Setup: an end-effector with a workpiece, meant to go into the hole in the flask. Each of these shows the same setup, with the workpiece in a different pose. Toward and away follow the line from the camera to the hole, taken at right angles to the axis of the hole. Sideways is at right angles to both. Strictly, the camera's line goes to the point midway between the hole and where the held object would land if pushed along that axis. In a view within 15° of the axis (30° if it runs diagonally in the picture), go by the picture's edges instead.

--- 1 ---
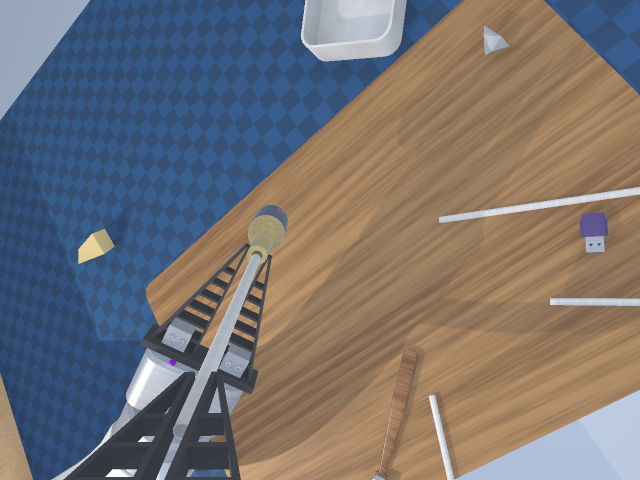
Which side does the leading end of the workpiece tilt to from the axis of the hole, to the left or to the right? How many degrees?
0°

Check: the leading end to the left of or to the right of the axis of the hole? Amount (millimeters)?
0.0 mm
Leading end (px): (255, 258)
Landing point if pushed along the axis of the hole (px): (257, 255)
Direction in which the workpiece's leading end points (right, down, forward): [0.00, -0.29, 0.96]

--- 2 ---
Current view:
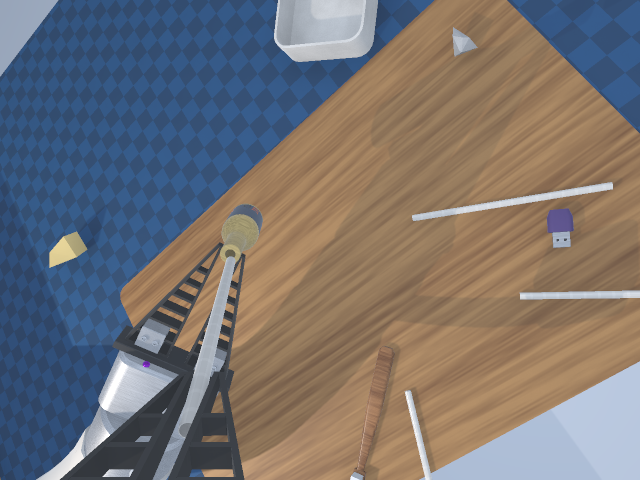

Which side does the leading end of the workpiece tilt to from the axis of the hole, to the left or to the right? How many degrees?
3° left

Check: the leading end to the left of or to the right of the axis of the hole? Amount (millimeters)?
2.0 mm right
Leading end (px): (230, 260)
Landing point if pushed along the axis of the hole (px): (232, 257)
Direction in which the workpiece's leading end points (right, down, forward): [-0.11, -0.28, 0.95]

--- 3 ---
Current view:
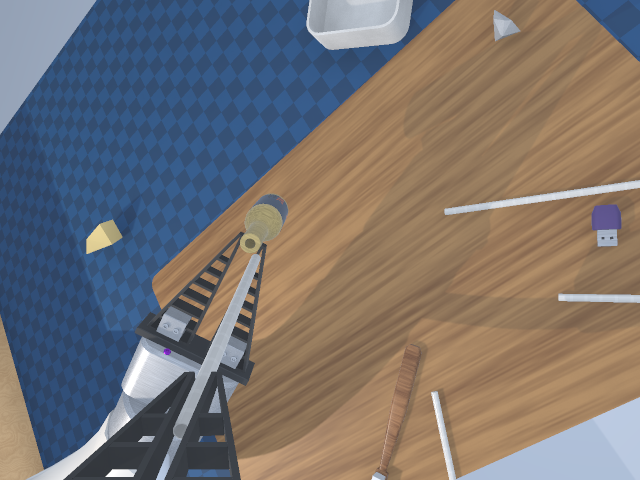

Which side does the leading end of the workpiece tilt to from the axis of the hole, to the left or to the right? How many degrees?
2° left

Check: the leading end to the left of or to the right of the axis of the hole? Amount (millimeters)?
7.5 mm right
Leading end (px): (255, 258)
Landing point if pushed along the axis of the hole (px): (256, 257)
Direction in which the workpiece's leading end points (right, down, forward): [0.00, -0.29, 0.96]

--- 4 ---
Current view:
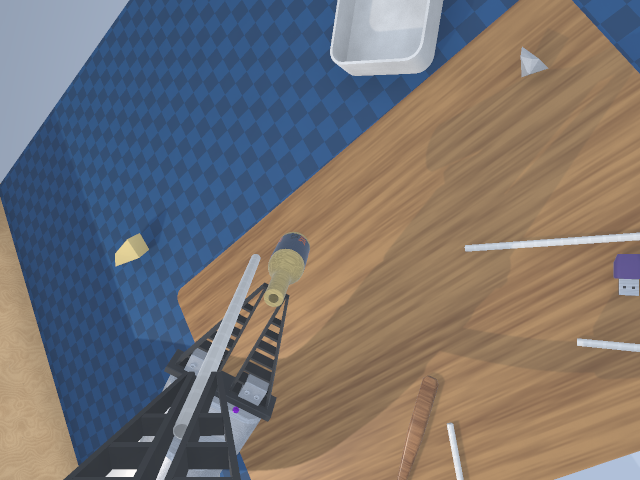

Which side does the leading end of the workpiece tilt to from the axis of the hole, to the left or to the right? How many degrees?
3° left

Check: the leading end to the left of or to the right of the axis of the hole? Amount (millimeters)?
20.8 mm left
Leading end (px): (255, 258)
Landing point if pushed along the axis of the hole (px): (256, 257)
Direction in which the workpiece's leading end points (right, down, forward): [0.00, -0.29, 0.96]
